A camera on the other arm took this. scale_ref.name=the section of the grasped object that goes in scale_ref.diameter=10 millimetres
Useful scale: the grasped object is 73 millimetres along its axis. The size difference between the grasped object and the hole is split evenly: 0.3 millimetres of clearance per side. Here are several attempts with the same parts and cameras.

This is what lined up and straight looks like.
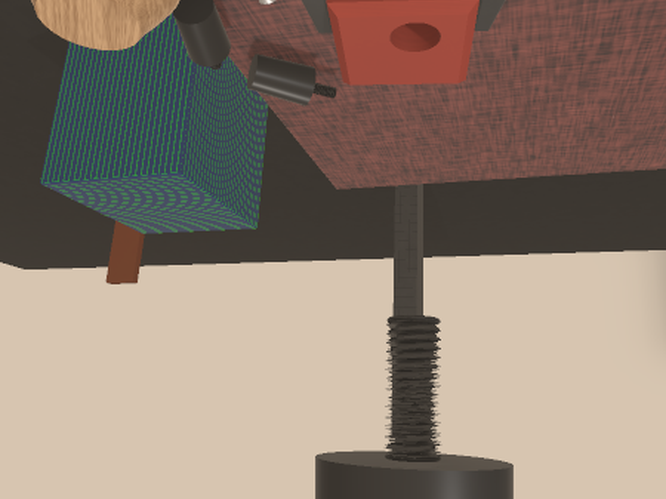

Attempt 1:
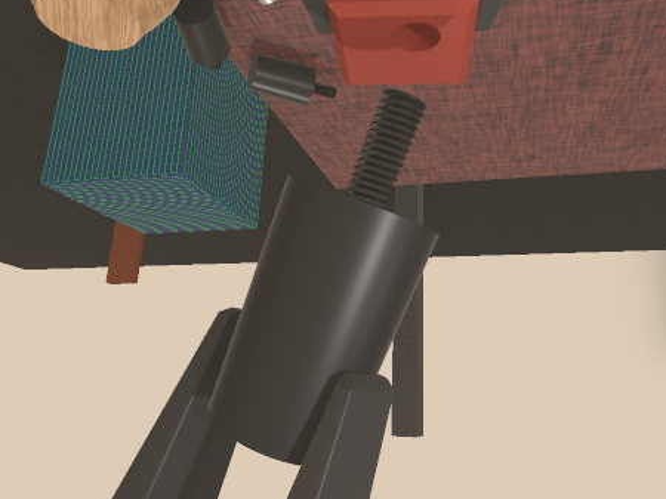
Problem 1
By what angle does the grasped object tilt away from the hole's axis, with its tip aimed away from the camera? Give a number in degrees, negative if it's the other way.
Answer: -14
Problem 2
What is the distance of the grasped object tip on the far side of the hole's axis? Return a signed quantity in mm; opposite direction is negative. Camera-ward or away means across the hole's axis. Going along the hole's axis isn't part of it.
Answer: 1.9
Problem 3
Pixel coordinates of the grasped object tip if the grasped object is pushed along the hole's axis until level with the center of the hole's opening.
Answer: (405, 43)

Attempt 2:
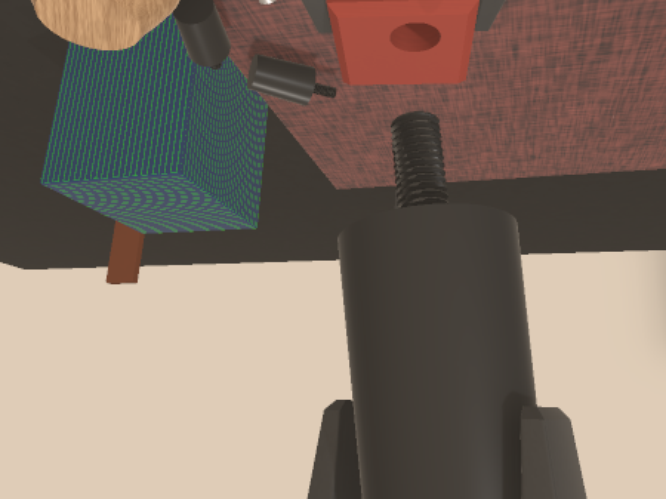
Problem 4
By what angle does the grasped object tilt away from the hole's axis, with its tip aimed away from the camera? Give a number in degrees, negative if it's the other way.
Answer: 3
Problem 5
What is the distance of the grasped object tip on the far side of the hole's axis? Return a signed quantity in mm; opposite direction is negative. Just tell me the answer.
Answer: 0.0
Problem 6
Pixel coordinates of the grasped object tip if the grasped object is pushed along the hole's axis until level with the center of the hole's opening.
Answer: (415, 37)

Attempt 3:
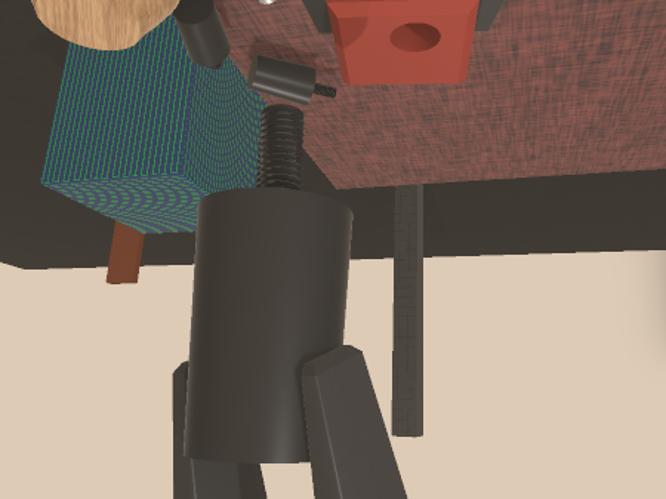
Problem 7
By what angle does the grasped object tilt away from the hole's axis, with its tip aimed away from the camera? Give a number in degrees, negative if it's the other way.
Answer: 0
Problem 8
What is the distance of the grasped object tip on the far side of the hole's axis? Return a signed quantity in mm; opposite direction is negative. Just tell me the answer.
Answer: 15.7
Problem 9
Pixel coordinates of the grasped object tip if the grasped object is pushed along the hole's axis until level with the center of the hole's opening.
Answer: (286, 70)

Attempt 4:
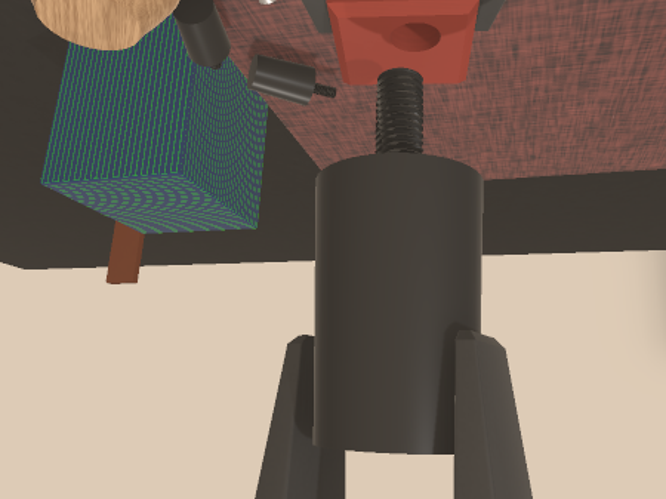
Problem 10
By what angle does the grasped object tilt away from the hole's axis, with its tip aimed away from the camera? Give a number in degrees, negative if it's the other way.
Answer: 0
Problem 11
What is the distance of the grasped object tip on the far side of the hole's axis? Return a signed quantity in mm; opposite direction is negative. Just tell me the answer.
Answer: 3.4
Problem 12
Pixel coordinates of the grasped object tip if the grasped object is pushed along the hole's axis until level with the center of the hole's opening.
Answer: (400, 47)

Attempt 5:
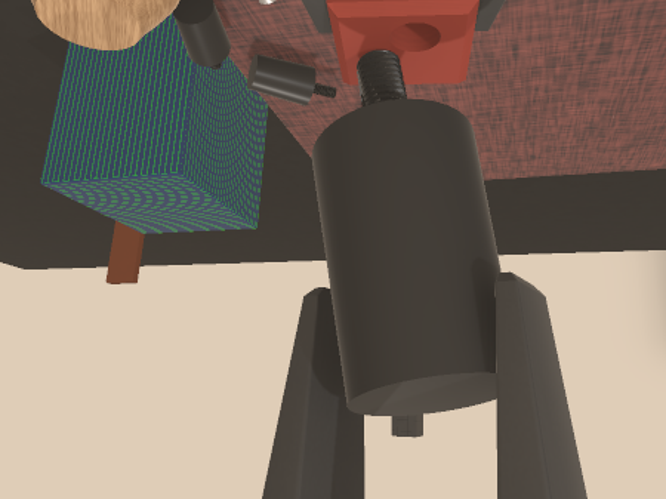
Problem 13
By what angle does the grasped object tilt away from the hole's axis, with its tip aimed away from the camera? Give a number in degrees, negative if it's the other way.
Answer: 11
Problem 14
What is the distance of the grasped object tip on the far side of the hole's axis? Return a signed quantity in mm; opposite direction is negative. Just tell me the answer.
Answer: 8.2
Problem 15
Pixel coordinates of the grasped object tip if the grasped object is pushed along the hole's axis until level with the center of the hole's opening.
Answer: (378, 59)
